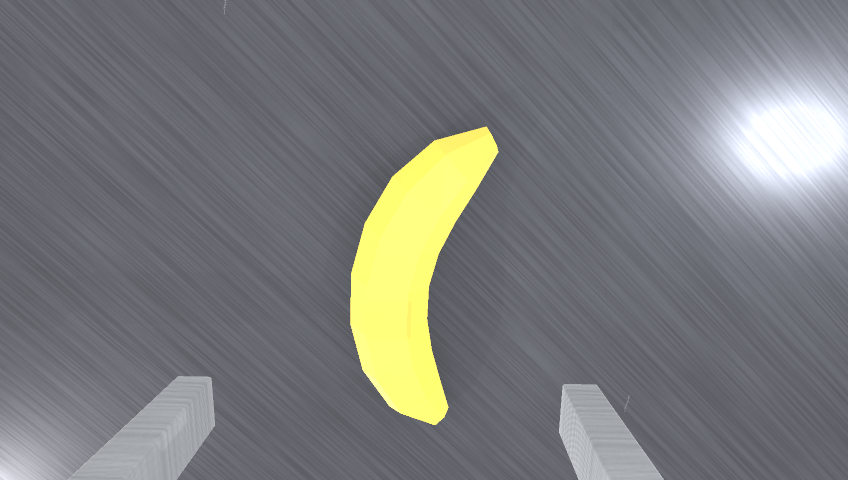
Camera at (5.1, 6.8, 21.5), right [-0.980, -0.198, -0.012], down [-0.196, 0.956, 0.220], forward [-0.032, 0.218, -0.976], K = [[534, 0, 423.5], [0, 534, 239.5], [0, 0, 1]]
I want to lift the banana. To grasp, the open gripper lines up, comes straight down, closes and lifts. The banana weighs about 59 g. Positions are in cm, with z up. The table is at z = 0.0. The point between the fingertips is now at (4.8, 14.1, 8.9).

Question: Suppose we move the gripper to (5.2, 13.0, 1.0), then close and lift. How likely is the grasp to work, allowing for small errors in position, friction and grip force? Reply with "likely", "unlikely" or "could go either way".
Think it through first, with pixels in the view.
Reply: Open fingertips: (284, 273) and (510, 277)
Their height above the table: 1.0 cm
Way in: clear.
The fingers overlap it by 1.7 cm from their tips.
Width at the pads: 3.2 cm
Once gripped, the pads press on it head-on.
Weight: about 59 g
Center of mass: (407, 281), 0.7 cm horizontally from the middle of where it's gripped
The pads can hold that.
Answer: likely

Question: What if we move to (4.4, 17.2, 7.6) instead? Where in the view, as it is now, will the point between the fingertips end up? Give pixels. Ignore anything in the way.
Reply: (382, 475)

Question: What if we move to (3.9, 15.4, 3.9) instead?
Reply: (414, 368)

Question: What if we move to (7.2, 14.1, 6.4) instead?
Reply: (313, 347)

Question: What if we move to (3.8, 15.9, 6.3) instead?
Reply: (412, 418)
